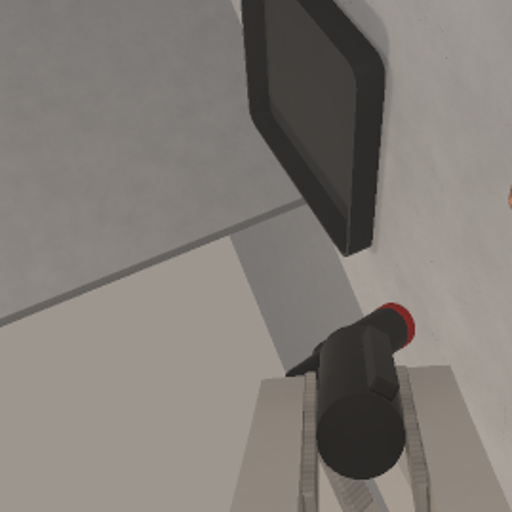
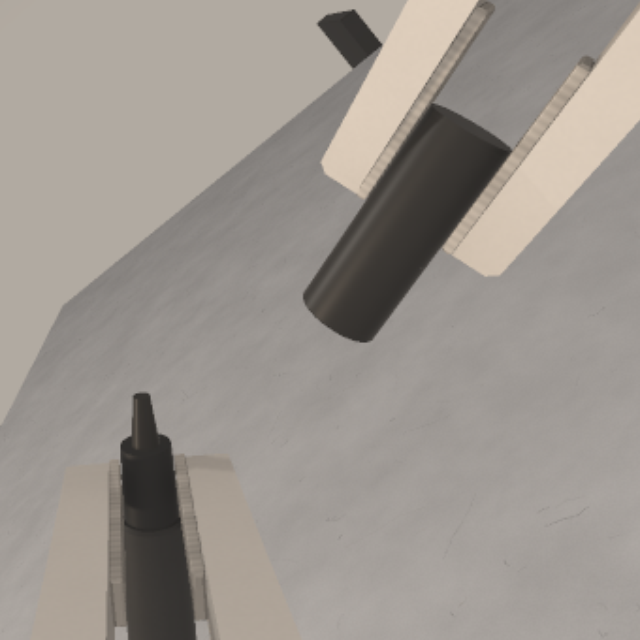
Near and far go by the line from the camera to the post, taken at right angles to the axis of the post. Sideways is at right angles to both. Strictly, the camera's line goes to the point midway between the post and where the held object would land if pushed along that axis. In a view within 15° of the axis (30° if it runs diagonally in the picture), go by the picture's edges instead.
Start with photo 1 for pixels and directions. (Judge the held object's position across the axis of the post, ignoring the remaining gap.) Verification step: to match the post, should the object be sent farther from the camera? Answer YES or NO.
YES
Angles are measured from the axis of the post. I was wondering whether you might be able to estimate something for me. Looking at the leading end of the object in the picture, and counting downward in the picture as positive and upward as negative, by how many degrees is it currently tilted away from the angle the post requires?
-16°
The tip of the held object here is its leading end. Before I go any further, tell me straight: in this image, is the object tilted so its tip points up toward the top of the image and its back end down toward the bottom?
Yes
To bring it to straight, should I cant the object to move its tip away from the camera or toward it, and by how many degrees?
Tip toward the camera, 30°
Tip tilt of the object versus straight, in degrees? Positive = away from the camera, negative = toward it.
+30°
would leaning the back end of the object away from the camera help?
yes
